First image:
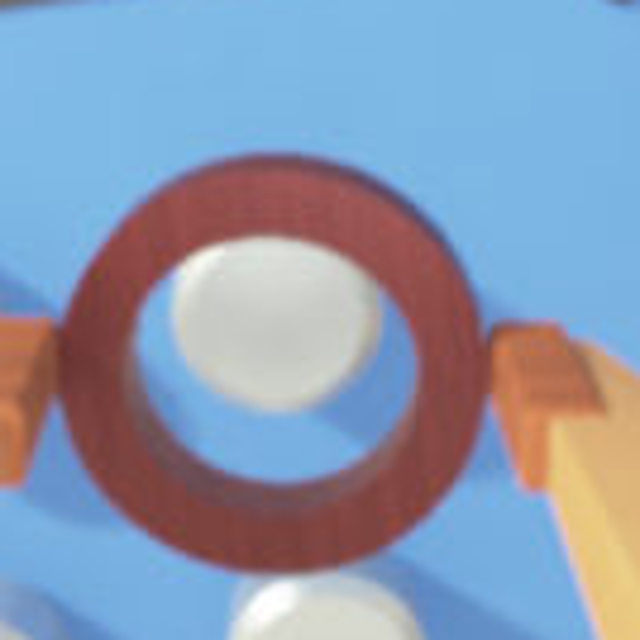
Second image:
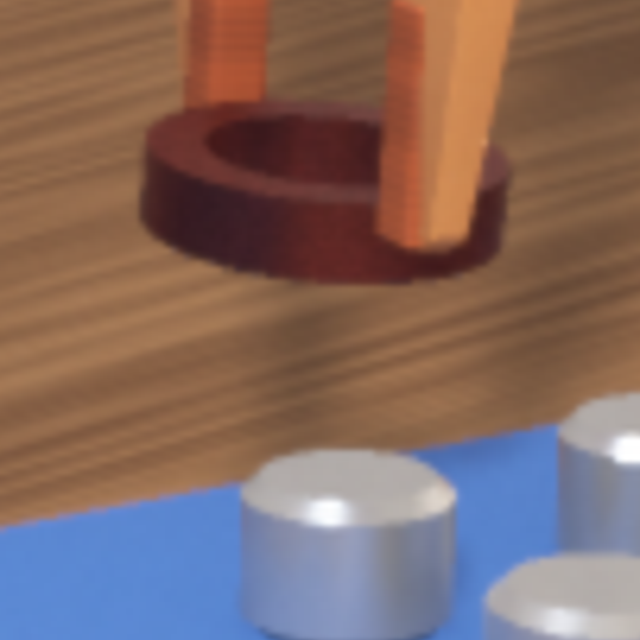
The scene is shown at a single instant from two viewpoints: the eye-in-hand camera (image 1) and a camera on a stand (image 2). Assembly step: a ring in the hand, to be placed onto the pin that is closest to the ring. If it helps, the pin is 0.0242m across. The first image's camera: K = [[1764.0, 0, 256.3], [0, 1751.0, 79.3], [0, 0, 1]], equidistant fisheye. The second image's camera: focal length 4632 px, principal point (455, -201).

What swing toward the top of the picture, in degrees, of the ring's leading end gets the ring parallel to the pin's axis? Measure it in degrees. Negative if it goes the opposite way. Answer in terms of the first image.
-2
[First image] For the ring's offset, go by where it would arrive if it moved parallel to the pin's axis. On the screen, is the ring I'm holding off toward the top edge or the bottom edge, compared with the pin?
top
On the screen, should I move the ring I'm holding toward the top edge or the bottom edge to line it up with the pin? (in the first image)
bottom
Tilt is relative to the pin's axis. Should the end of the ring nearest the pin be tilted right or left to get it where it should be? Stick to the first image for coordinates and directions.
left
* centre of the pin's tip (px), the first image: (277, 318)
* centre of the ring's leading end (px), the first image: (277, 351)
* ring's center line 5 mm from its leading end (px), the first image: (273, 367)
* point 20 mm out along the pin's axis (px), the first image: (277, 368)
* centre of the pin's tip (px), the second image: (349, 475)
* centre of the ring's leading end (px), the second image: (321, 229)
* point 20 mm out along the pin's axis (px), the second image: (353, 301)
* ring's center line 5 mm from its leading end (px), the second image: (324, 185)
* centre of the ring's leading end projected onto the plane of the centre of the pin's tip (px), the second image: (315, 480)
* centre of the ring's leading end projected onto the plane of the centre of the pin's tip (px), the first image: (277, 282)
